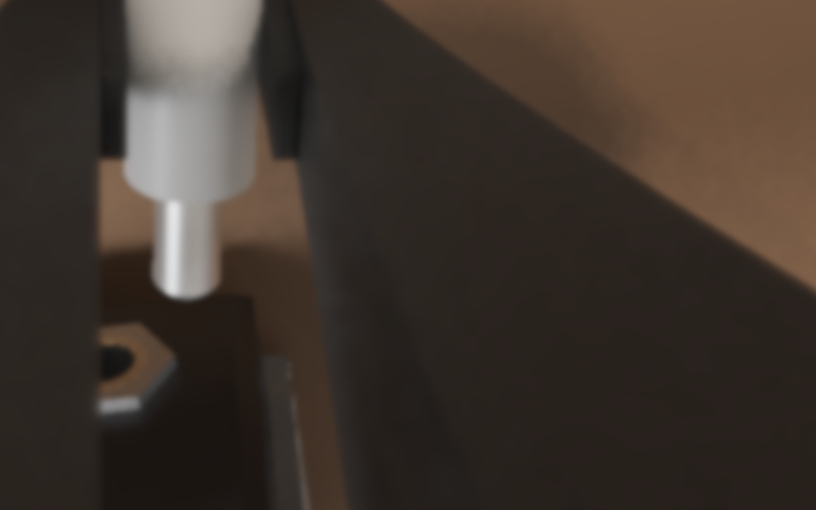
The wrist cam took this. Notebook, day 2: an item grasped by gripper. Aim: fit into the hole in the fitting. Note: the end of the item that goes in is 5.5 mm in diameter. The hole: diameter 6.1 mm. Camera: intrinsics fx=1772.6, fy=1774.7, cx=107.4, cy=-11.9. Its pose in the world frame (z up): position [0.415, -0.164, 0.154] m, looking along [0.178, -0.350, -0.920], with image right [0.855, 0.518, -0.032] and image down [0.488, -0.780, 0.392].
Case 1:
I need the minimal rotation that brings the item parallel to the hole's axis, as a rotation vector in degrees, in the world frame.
[-1, -1, 9]

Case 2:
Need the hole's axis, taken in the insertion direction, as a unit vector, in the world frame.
[0.65, -0.76, 0.00]

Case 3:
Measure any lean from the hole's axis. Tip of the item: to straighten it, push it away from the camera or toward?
Toward

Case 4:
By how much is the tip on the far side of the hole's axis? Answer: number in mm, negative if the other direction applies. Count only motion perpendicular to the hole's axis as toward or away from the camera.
-9

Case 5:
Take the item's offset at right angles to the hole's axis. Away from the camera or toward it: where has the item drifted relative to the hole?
Toward it

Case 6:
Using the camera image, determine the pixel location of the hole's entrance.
(102, 363)

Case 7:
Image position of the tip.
(186, 285)

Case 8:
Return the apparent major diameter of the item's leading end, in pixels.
46

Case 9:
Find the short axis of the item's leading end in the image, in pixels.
26

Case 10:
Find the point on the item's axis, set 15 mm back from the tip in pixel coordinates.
(190, 126)

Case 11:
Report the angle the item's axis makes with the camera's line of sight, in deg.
56

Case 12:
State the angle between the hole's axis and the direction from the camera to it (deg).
56

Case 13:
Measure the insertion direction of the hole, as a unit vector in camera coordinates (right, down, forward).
[0.16, 0.91, 0.38]

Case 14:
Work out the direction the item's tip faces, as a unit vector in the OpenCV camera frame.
[0.00, 0.91, 0.41]

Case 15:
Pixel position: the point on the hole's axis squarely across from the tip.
(80, 248)

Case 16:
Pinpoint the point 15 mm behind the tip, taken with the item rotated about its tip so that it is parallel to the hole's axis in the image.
(159, 126)

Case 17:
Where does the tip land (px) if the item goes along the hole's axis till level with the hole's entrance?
(206, 405)
